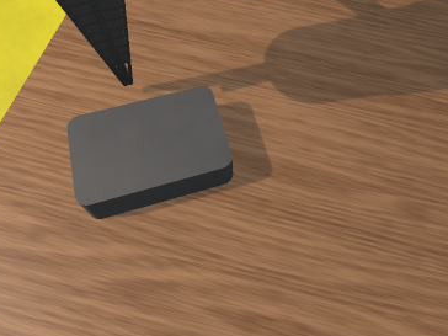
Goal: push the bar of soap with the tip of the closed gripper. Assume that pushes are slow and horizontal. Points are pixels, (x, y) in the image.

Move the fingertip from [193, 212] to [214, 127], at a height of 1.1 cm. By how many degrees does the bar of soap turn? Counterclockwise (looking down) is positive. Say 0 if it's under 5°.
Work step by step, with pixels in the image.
In the image, it goes mostly up.
The center of mass is at [152, 150].
The push's line passes right of the center of mass.
Pushing up, right of the center of mass, turns it counterclockwise.
Answer: 35
